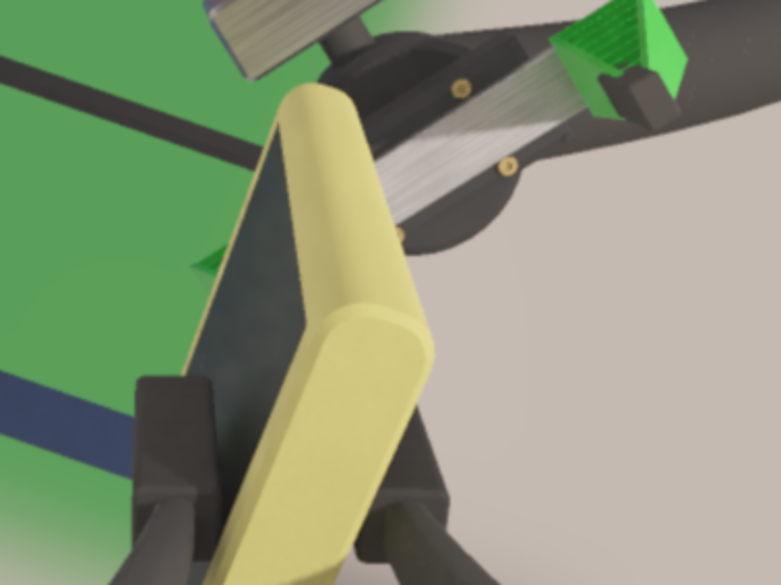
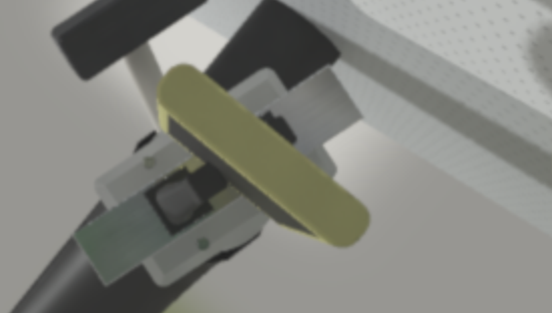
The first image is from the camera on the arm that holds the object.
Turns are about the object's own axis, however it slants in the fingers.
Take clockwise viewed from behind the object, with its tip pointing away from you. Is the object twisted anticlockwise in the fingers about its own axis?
No

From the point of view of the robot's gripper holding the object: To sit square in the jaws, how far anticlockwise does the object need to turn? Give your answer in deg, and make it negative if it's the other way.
17

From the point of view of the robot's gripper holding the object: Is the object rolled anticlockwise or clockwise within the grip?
Clockwise
